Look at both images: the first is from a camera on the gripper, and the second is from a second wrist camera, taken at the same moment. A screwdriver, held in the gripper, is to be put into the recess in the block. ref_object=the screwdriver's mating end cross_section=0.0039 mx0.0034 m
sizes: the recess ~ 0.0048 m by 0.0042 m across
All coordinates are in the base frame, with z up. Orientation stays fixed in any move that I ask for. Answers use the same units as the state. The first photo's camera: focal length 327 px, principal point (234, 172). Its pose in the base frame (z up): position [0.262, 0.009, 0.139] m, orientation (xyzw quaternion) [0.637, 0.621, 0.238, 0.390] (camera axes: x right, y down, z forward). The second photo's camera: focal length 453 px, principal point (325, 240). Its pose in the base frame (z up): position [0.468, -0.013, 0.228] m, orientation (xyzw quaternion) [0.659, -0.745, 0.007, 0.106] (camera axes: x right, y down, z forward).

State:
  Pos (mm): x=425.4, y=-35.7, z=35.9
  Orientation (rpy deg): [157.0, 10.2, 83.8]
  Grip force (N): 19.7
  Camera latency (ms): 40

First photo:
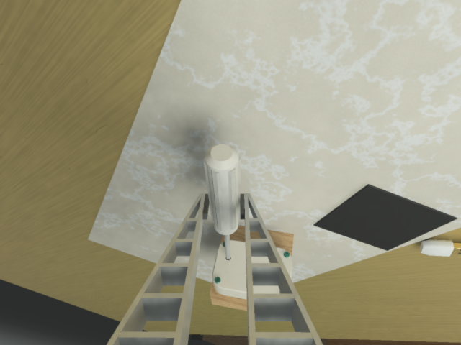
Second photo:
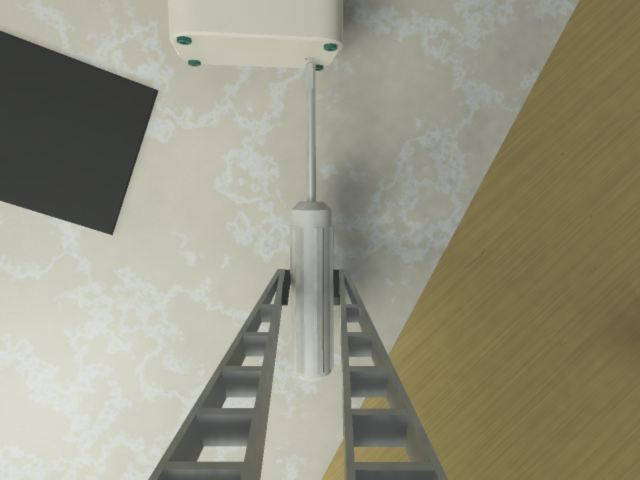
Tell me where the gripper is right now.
x=425.4, y=-35.7, z=35.9

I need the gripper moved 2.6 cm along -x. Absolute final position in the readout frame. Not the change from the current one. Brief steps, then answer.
Now at x=425.4, y=-35.7, z=35.9
Move by x=-26.0, y=0.0, z=0.0
x: 425.4 - 26.0 = 399.4
y: -35.7 + 0.0 = -35.7
z: 35.9 + 0.0 = 35.9
Final answer: x=399.4, y=-35.7, z=35.9

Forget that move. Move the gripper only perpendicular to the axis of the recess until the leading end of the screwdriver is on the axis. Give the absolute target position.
x=425.4, y=-35.7, z=35.6
